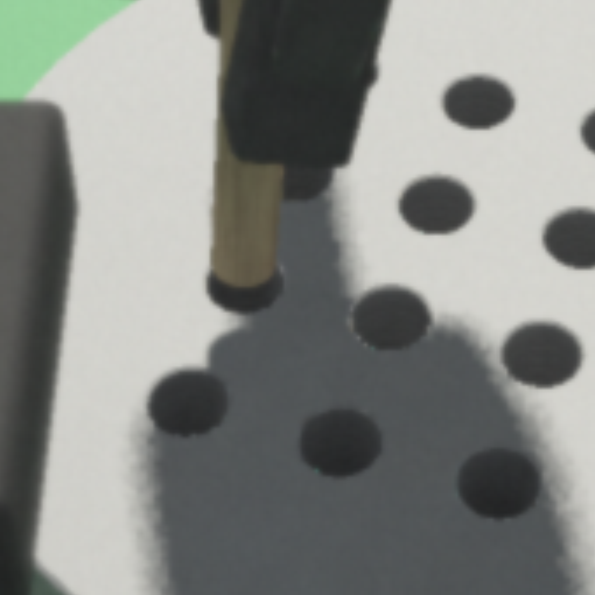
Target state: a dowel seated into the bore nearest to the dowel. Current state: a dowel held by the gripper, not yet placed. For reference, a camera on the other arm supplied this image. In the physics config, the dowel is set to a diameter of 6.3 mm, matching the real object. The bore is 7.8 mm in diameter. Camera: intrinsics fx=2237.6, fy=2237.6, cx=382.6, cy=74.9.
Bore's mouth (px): x=244, y=281
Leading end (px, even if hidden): x=243, y=264
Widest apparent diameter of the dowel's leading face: 53 px
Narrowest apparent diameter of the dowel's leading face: 42 px
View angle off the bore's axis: 40°
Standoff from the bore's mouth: 7.6 mm
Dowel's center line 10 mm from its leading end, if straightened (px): x=236, y=196
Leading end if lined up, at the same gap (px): x=239, y=232
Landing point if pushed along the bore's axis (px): x=248, y=314
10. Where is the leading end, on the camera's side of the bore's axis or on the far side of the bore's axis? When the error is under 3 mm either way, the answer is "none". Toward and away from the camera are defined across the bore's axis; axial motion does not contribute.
Camera's side
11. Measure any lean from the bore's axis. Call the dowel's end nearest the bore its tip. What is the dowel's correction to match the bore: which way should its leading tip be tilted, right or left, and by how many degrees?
Right, 6 degrees
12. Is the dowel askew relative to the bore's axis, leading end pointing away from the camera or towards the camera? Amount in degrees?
Away, 2°
